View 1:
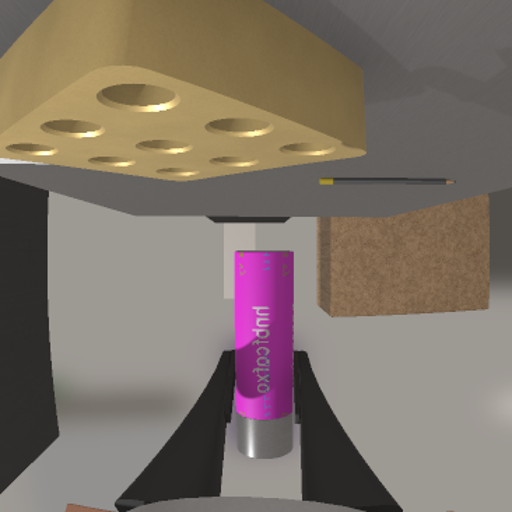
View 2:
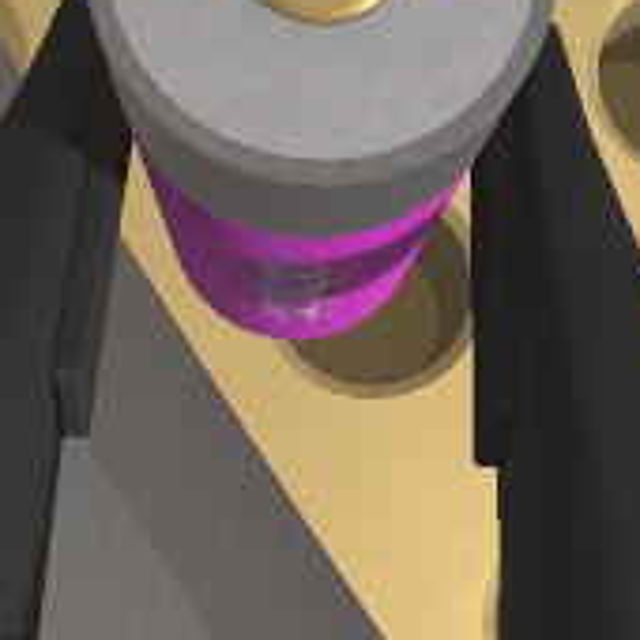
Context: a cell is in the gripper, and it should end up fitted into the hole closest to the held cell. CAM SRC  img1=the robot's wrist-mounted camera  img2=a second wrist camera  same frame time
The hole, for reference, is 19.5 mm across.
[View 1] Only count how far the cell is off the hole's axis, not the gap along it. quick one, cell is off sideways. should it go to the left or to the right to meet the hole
to the left

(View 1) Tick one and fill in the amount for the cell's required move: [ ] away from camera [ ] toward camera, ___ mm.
Away from camera, 0.9 mm

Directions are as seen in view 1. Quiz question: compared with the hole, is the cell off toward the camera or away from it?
Toward it

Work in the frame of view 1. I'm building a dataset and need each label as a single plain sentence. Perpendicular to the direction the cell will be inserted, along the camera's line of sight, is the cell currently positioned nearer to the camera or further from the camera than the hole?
It is positioned nearer to the camera.
